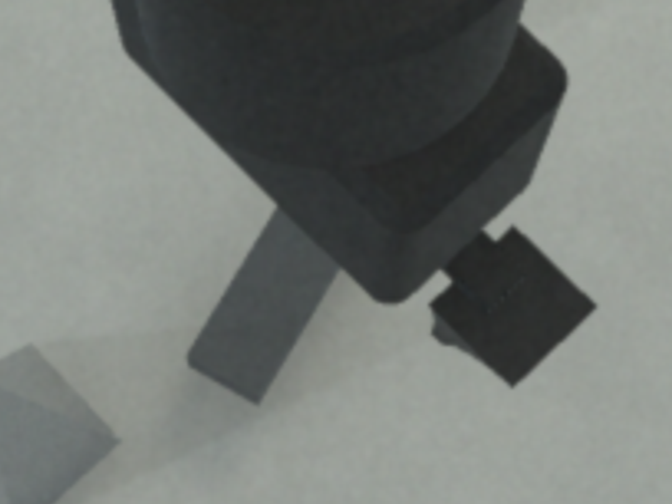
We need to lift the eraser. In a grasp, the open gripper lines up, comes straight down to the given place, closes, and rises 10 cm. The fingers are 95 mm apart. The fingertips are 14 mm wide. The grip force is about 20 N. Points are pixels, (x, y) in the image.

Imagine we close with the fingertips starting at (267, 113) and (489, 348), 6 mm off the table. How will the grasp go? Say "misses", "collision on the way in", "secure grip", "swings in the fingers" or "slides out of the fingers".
slides out of the fingers
